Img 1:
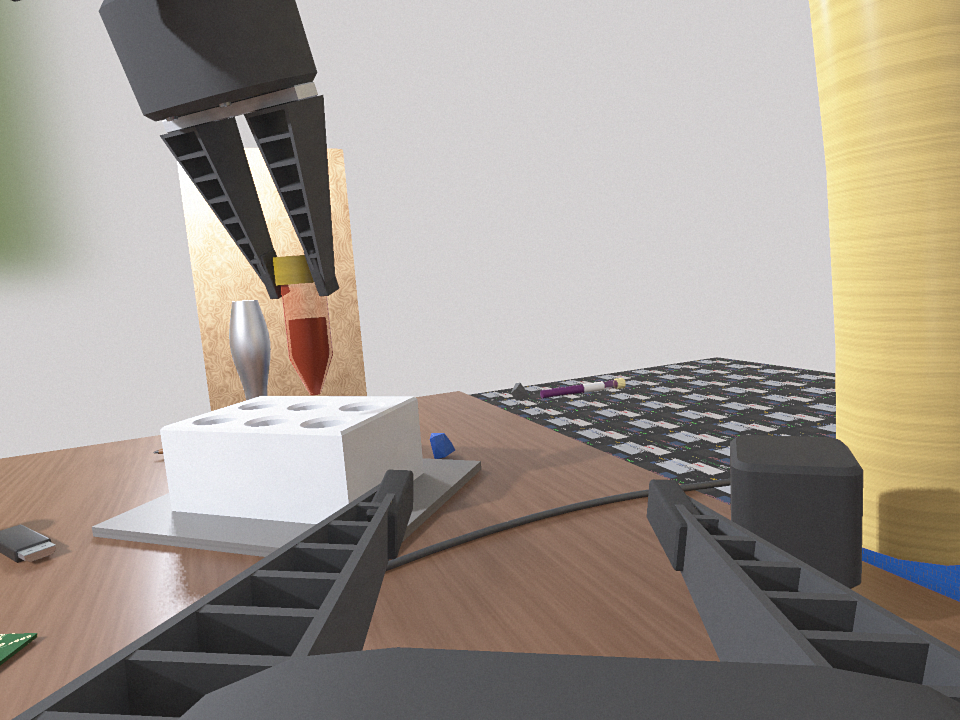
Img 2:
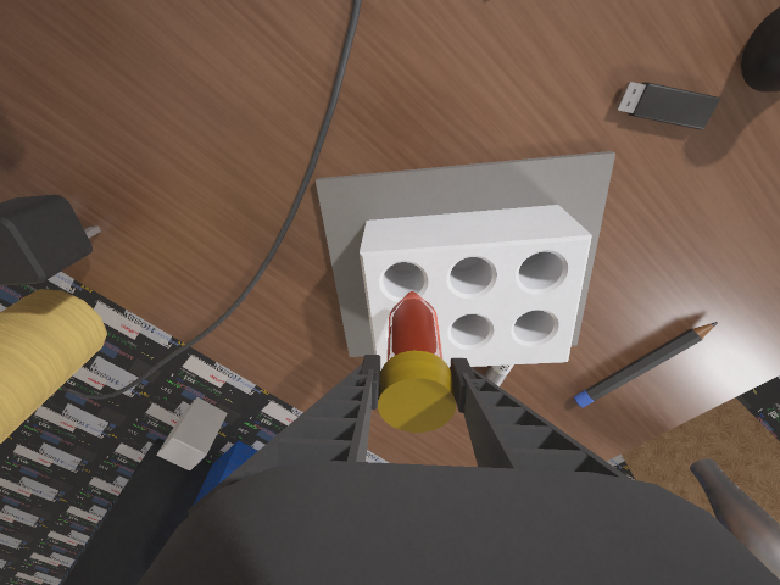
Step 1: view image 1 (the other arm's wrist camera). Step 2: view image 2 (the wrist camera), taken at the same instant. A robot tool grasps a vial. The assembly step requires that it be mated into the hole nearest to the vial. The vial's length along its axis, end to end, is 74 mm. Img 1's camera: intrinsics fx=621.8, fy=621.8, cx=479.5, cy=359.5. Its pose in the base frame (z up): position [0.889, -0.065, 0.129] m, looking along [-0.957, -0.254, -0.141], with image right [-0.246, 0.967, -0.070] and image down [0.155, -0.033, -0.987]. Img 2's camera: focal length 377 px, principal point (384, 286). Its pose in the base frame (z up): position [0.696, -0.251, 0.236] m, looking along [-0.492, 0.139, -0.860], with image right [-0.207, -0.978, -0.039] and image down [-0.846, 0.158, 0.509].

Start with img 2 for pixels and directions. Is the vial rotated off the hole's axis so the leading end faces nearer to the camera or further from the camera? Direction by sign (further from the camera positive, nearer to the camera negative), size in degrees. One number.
0
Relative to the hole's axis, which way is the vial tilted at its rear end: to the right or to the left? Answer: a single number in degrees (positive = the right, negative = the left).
0
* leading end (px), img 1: (315, 394)
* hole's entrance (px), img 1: (325, 421)
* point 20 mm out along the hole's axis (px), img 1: (321, 385)
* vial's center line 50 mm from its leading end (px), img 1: (305, 301)
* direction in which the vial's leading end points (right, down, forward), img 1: [0.07, 0.99, 0.14]
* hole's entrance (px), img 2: (403, 282)
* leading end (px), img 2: (412, 296)
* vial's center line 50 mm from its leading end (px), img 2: (414, 361)
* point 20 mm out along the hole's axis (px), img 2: (403, 301)
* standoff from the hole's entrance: 15 mm
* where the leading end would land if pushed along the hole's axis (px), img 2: (411, 281)
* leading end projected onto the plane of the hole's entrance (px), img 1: (318, 421)
